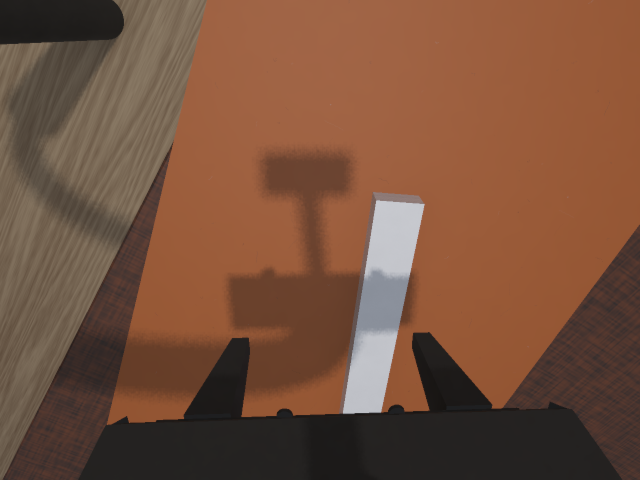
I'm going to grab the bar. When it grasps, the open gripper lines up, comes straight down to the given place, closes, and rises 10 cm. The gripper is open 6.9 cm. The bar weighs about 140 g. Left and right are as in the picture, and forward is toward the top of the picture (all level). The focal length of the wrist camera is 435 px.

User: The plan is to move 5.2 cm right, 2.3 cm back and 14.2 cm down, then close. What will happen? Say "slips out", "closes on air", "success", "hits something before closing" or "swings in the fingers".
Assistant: closes on air

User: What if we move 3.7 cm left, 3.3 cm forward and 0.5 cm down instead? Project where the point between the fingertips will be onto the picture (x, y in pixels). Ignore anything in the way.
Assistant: (238, 268)

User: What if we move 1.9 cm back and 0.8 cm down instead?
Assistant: (329, 364)

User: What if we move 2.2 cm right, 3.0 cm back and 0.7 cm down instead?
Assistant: (376, 381)

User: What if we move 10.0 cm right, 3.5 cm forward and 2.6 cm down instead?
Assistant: (551, 237)

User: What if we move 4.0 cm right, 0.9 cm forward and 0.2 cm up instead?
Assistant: (428, 325)

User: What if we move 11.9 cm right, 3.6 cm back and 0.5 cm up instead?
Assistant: (590, 406)

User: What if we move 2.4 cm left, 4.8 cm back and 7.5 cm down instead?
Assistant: (285, 326)

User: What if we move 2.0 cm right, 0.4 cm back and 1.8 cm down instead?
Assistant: (370, 322)
